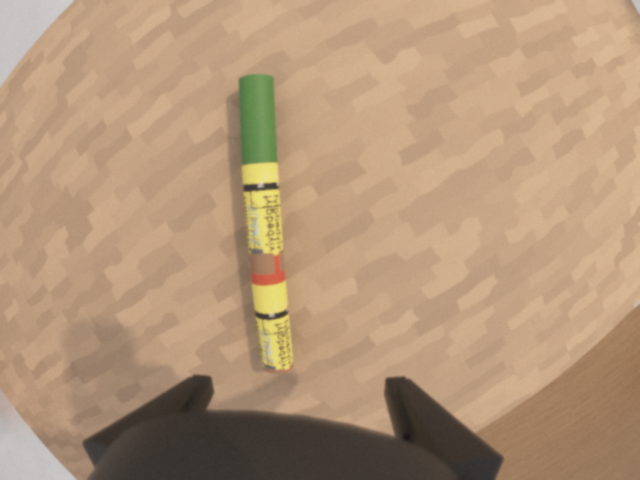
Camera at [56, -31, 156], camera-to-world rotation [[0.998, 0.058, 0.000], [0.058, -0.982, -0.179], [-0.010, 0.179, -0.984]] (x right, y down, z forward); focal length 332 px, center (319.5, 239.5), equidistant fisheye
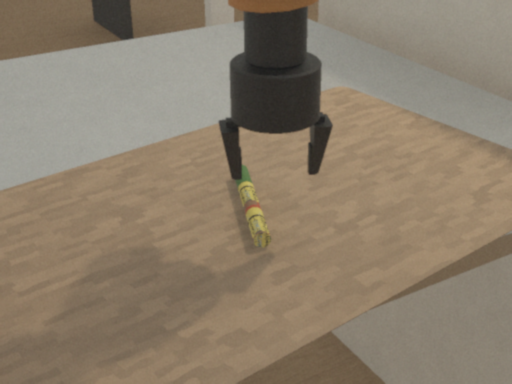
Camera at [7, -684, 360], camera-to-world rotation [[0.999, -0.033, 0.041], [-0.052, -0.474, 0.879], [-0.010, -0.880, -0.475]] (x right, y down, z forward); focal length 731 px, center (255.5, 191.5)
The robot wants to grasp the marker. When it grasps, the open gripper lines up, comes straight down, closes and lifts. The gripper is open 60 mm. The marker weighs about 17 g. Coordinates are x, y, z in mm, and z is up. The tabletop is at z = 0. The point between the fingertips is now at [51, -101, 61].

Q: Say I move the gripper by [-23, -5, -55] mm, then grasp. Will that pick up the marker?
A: Yes.

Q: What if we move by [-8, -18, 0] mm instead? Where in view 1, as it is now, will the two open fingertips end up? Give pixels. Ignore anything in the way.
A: [199, 417] and [357, 423]

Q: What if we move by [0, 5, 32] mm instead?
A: [179, 433] and [405, 439]

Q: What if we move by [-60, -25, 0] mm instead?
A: [96, 404] and [218, 426]

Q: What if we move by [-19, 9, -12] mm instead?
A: [174, 340] and [329, 346]

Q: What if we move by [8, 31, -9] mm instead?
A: [237, 299] and [413, 296]

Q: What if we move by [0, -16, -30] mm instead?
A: [235, 376] and [368, 377]

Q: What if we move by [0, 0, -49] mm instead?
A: [243, 327] and [367, 327]

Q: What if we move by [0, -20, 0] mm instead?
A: [218, 424] and [376, 427]
